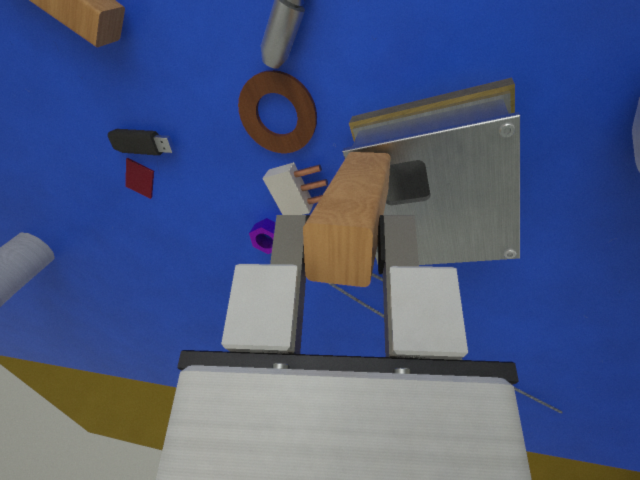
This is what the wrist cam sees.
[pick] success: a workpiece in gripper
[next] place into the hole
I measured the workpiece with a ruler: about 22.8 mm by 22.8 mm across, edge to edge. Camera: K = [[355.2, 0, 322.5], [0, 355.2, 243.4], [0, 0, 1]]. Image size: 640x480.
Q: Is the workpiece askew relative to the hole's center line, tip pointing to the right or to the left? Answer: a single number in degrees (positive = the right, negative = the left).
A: 0
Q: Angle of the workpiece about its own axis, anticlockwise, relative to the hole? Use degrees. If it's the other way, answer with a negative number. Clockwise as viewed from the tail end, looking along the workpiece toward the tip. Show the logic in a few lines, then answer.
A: Across its tip, its midline runs from (347, 172) to (389, 174)
Matched to the hole, that would run from (347, 177) to (388, 169)
So it's rolled about 15° clockwise
So: -15
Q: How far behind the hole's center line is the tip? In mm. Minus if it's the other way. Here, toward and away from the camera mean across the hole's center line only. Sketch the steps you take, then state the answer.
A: Tip at (368, 173), hole at (404, 183)
Gap along the axis ≈ 5.4 mm
Pushed straight in, it lands at (369, 168)
Its miss has a component of 8.3 px toward the viewer
Scale that way ≈ 1.6 px/mm
Offset = 8.3 / 1.6 = 5.2 mm
So: -5.2
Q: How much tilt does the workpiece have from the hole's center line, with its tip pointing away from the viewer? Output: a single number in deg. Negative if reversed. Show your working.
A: If it were straight, the workpiece would be seen about 30° from end-on
It's seen about 19° from end-on
Its tail end leans 30 - 19 = 11° toward the viewer, so its tip points away from the viewer
So: 11
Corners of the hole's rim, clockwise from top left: (375, 167), (424, 158), (431, 200), (386, 206)
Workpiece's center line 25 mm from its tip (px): (362, 189)
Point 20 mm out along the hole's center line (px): (400, 204)
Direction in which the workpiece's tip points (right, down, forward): [0.22, -0.48, 0.85]
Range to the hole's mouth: 20.5 cm
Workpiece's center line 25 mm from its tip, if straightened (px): (360, 198)
